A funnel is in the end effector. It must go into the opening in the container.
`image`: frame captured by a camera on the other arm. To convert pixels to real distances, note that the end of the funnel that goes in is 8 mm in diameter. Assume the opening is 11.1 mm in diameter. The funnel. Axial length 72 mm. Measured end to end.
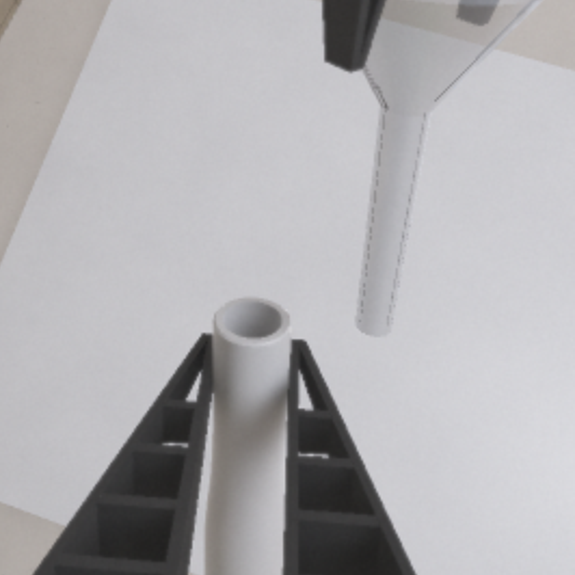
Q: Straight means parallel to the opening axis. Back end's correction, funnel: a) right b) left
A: b
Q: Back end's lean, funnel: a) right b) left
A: a
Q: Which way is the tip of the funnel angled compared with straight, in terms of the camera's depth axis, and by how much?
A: Toward the camera, 2°
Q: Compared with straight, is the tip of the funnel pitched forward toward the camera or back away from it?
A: The tip is pitched forward toward the camera.
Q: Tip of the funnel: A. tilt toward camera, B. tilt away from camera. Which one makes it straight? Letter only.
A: B
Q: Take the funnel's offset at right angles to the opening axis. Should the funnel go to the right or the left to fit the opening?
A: It should go to the left.
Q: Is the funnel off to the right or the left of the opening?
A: It's off to the right.
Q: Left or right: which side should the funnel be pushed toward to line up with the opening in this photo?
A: left
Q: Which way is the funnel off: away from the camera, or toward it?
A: toward
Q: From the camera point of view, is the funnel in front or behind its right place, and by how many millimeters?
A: In front, 5.0 mm
